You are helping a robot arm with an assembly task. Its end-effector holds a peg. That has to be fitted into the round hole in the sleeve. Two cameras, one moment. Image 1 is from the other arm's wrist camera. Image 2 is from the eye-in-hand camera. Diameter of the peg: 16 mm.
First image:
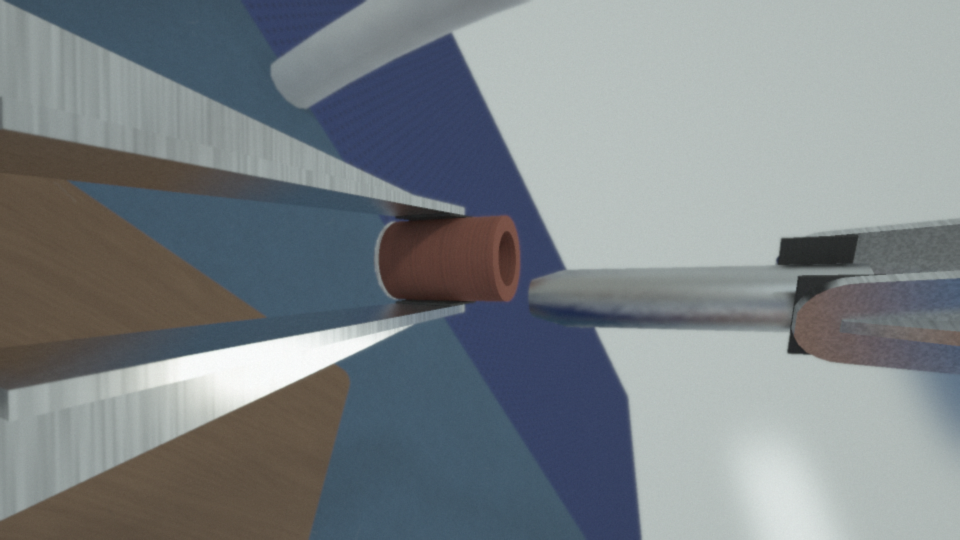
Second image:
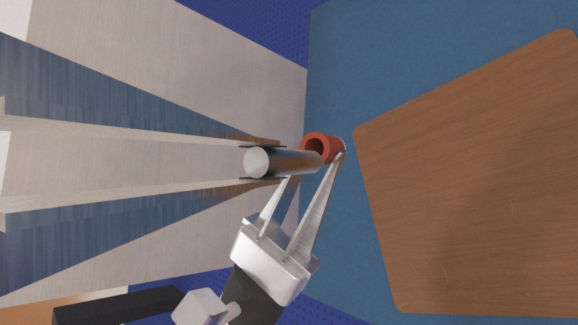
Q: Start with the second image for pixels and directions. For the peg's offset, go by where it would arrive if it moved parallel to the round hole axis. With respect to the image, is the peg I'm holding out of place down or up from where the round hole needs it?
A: down
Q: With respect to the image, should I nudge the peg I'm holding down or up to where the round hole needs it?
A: up
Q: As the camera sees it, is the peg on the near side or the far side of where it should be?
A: the near side
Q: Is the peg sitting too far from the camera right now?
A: No
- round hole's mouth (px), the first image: [507, 258]
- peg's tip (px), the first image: [533, 298]
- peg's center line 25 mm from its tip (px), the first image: [624, 298]
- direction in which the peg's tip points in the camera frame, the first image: [-0.93, 0.02, 0.37]
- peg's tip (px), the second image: [317, 161]
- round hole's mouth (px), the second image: [314, 148]
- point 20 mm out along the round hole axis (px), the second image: [302, 147]
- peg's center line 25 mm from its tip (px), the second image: [302, 162]
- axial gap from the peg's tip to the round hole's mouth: 9.5 mm
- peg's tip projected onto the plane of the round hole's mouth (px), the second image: [322, 161]
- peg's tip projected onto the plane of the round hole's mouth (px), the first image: [502, 297]
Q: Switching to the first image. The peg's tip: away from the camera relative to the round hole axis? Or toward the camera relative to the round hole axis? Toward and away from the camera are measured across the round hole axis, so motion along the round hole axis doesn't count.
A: toward
